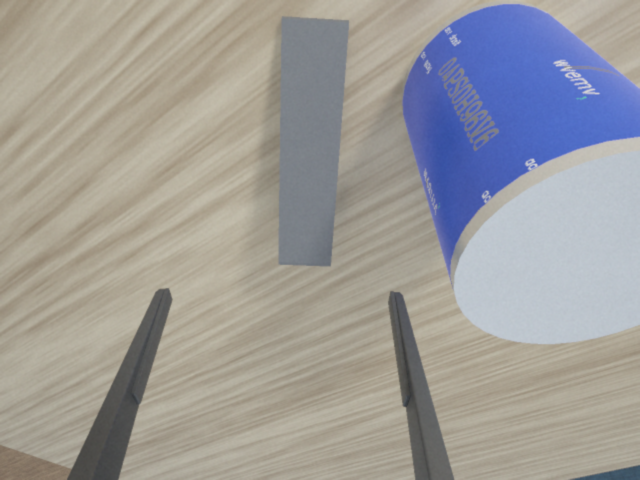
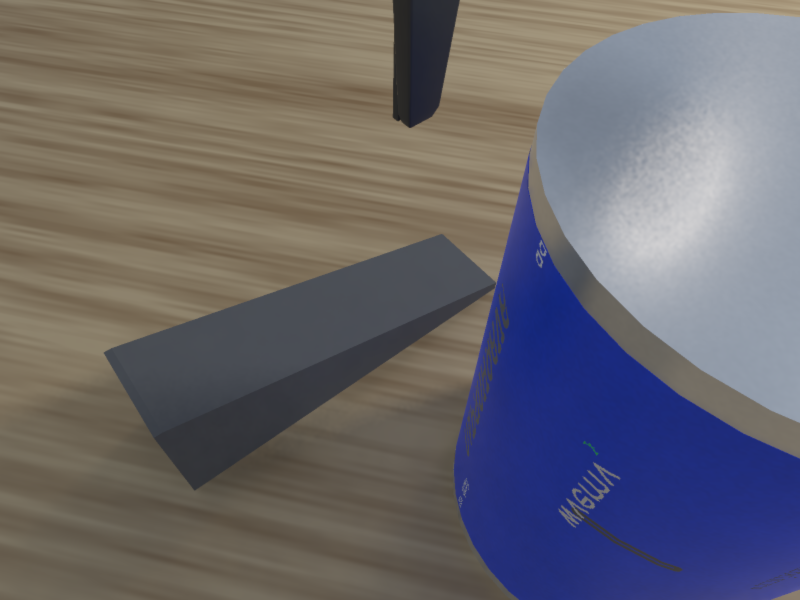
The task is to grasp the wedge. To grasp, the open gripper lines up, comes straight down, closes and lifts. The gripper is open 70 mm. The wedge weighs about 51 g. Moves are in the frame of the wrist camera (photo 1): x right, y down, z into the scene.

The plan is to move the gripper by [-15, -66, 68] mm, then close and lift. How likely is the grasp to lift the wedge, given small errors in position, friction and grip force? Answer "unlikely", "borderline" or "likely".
borderline

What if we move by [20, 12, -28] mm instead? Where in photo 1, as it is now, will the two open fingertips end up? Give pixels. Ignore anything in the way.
[211, 352] and [481, 355]

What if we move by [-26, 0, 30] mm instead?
[130, 284] and [310, 286]

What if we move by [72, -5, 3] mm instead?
[393, 277] and [604, 280]
